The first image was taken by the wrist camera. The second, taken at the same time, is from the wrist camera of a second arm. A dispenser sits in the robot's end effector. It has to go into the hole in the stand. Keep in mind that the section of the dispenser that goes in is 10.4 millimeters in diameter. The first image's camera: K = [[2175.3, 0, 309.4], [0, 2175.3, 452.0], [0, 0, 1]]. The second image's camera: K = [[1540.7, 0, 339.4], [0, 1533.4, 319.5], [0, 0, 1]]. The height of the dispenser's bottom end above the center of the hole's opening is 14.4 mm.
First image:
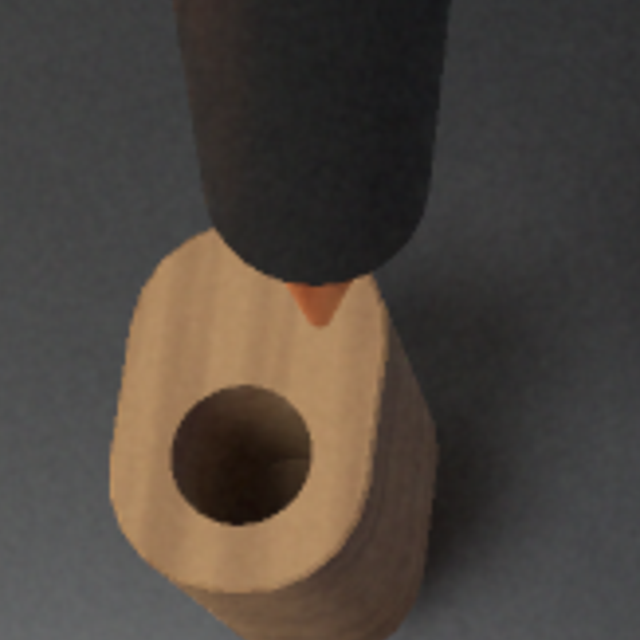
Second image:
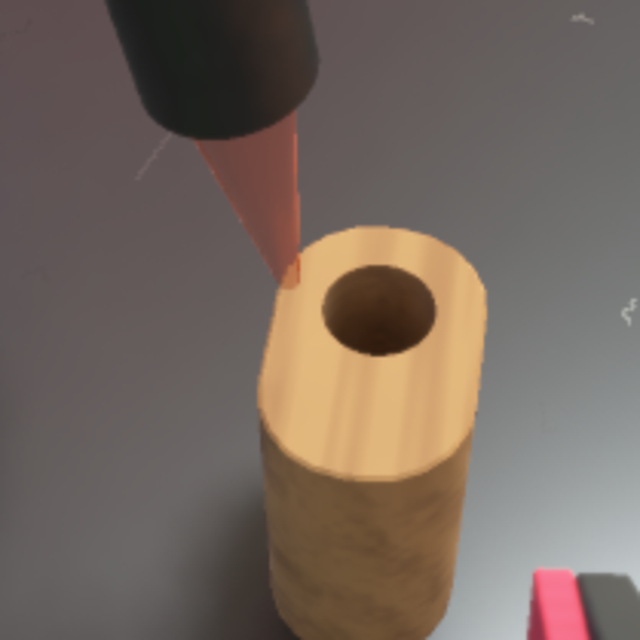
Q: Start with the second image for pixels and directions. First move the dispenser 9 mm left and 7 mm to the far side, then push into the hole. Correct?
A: No. That move goes the wrong way. Swing the dispenser's upper end 8° right, pivoting on its tip. Move the dispenser 9 mm right and 7 mm to the far side. Then slide it straight in.
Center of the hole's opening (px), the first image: (241, 454)
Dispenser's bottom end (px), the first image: (319, 314)
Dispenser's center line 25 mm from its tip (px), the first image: (316, 197)
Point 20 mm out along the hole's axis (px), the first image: (191, 393)
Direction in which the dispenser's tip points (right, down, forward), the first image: [0.01, 0.25, 0.97]
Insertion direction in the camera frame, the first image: [0.16, 0.23, 0.96]
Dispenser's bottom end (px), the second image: (289, 281)
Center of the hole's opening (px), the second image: (379, 309)
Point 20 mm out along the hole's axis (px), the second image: (383, 184)
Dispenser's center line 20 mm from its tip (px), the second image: (248, 141)
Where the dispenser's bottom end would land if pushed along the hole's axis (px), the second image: (292, 366)
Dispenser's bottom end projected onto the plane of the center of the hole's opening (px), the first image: (345, 364)

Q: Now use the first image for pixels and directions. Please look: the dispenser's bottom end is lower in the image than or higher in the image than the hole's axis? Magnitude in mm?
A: Higher, 7 mm

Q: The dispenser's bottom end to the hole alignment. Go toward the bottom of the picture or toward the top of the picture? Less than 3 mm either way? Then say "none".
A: Down
